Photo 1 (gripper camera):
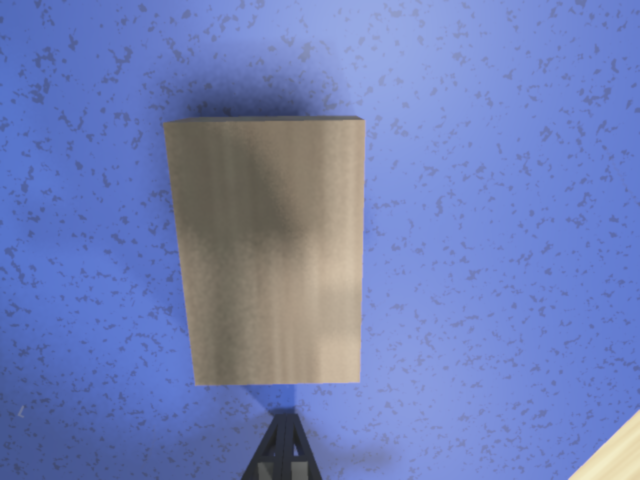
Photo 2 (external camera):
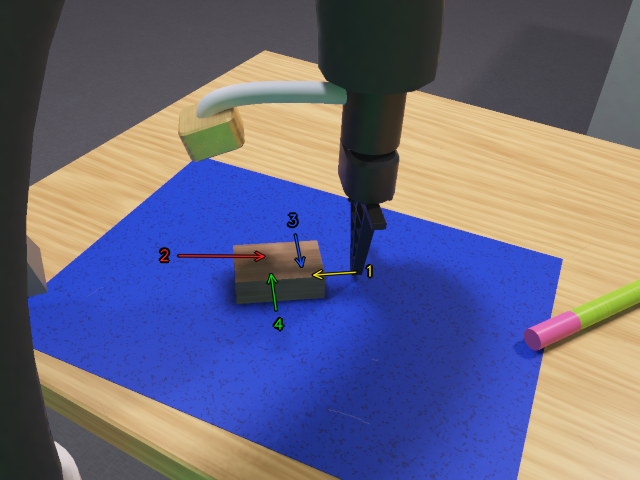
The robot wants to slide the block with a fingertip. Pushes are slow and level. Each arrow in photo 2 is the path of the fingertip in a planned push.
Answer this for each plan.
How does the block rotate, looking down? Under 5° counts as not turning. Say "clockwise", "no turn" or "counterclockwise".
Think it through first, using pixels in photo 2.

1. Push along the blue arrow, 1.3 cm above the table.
Center of mass: [278, 271]
Path: [295, 234] to [301, 266]
Looking along the push, its line passes 1.8 cm left of the center of mass.
Pushing on the left turns it clockwise.
Answer: clockwise
